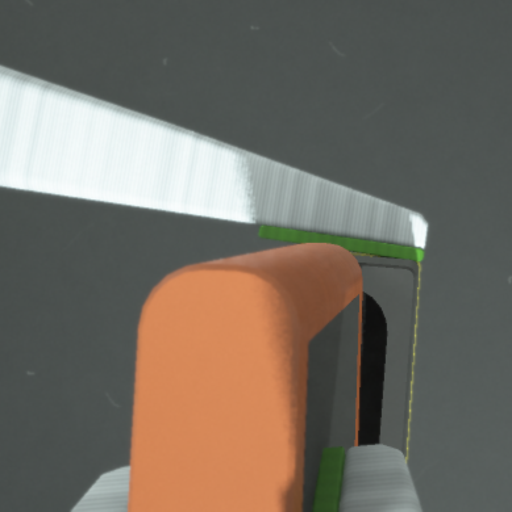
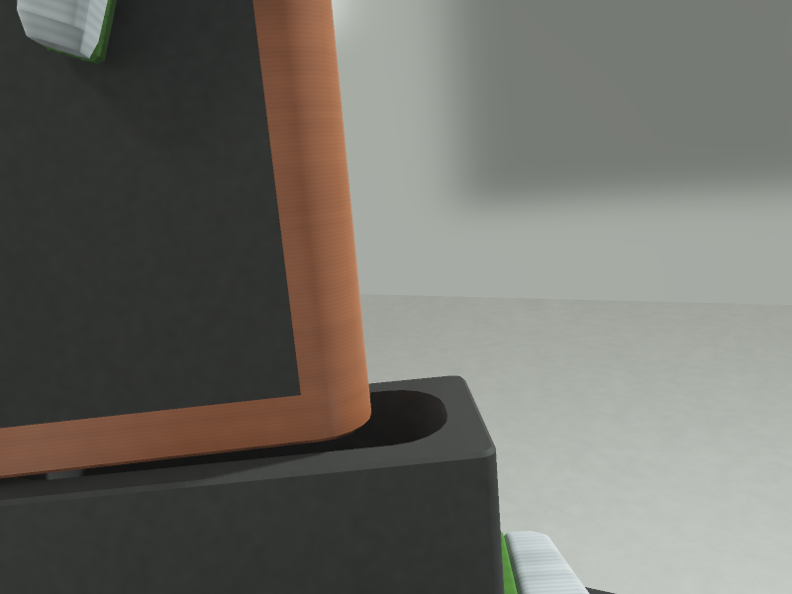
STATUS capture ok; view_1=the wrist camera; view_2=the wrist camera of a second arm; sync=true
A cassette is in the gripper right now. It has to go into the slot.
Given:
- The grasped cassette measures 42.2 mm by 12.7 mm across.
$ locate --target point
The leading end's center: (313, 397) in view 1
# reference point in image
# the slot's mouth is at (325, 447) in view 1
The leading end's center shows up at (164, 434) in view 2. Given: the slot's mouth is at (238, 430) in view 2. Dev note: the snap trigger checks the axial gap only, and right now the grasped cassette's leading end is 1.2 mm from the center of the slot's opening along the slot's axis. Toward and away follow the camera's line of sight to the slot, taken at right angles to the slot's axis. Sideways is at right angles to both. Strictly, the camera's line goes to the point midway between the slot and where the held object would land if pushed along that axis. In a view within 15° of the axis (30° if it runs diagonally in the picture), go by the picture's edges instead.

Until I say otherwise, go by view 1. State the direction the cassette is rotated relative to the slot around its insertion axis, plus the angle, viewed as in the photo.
counterclockwise, 2.7°
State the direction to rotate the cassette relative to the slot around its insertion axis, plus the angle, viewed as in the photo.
clockwise, 2.7°
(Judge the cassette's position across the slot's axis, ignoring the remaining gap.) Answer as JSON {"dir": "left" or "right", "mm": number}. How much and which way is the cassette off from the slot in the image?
{"dir": "left", "mm": 4.9}
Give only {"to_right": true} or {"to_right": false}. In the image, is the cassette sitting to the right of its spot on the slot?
{"to_right": false}
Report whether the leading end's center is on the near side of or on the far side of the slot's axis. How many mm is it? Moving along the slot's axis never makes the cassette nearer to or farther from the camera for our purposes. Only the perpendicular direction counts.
5.3 mm to the near side
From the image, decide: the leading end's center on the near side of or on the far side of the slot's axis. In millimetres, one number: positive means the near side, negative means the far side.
5.3
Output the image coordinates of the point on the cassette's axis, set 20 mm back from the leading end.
(287, 434)
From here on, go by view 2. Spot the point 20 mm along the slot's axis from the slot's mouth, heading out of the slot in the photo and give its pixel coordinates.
(210, 242)
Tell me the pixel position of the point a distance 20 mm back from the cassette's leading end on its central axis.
(131, 239)
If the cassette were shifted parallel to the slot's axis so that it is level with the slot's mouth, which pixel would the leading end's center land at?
(166, 445)
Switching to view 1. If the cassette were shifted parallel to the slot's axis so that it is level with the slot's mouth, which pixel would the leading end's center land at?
(314, 395)
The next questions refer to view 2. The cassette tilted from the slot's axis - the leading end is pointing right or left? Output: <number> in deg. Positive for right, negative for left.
-0.2
